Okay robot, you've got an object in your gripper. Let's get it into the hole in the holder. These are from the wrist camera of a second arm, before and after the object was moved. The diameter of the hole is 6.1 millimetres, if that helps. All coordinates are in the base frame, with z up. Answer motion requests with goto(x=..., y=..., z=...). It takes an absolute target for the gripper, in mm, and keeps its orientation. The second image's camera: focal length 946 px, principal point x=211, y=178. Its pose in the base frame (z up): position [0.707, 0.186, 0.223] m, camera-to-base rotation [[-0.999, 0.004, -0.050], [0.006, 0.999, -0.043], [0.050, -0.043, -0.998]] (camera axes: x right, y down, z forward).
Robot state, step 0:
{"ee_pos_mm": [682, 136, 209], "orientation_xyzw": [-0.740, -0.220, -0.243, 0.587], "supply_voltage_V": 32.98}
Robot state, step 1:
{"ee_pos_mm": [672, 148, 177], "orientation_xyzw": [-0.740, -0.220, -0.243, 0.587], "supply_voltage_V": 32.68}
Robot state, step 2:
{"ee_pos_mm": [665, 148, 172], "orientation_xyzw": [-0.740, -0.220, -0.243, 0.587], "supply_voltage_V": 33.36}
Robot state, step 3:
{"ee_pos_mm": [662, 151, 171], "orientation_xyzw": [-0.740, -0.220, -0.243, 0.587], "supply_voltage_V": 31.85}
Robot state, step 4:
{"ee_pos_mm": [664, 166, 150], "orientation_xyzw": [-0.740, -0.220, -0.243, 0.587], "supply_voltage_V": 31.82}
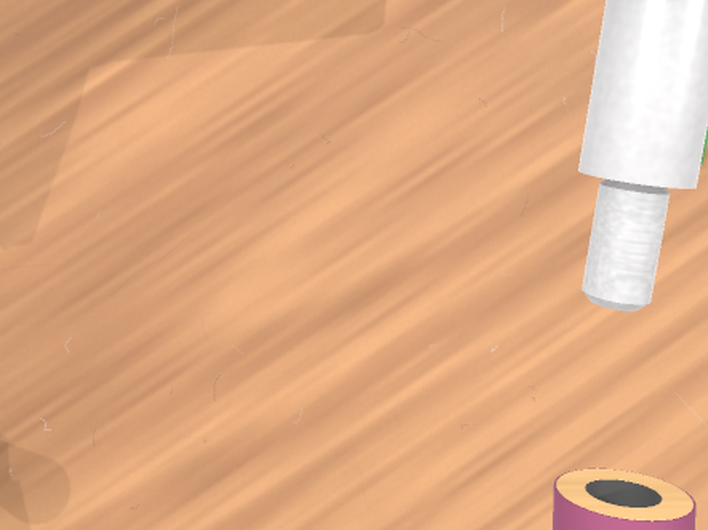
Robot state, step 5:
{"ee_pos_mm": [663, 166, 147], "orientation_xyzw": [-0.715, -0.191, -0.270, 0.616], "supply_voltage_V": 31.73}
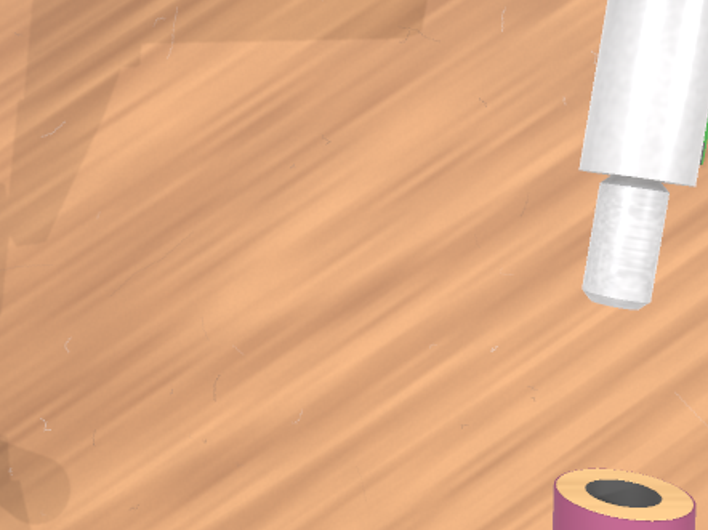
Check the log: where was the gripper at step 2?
[665, 148, 172]
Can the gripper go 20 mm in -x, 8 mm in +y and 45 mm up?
goto(x=643, y=174, z=192)
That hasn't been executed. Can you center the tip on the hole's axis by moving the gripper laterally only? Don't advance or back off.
goto(x=662, y=166, z=148)
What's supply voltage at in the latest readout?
31.73 V
